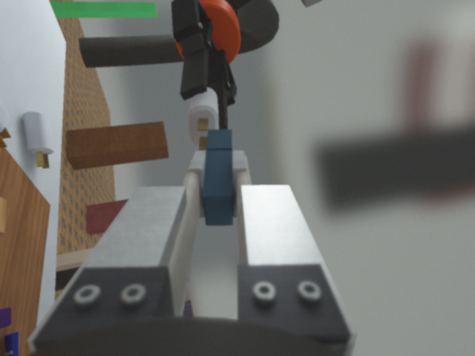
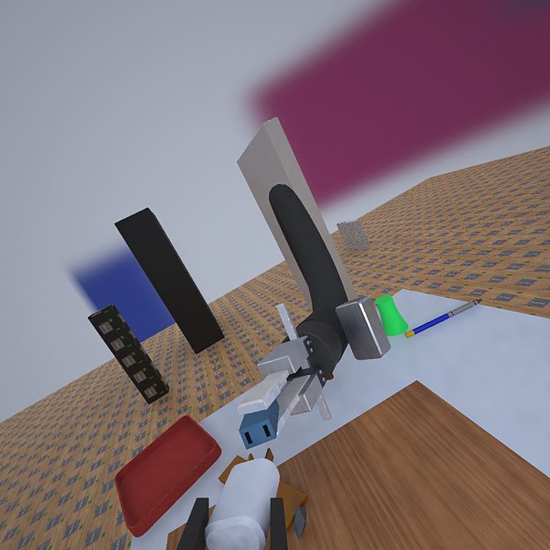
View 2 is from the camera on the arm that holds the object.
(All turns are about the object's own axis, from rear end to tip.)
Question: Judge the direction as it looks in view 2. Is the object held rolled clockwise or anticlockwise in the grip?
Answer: Anticlockwise
